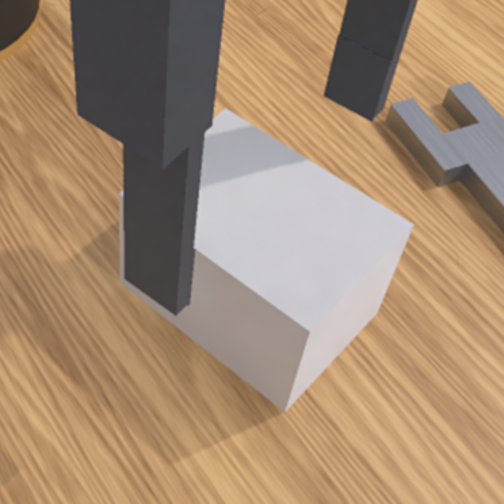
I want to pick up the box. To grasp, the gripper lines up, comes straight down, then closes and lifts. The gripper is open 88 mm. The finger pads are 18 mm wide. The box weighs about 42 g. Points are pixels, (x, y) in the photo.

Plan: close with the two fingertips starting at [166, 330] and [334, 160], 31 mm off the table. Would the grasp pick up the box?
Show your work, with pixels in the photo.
Way in: clear.
The fingers overlap it by 16 mm from their tips.
Width at the pads: 50 mm
Once gripped, the pads press on it head-on.
Weight: about 42 g
Center of mass: [254, 256], 1 mm horizontally from the middle of where it's gripped
The pads can hold that.
Answer: Yes.
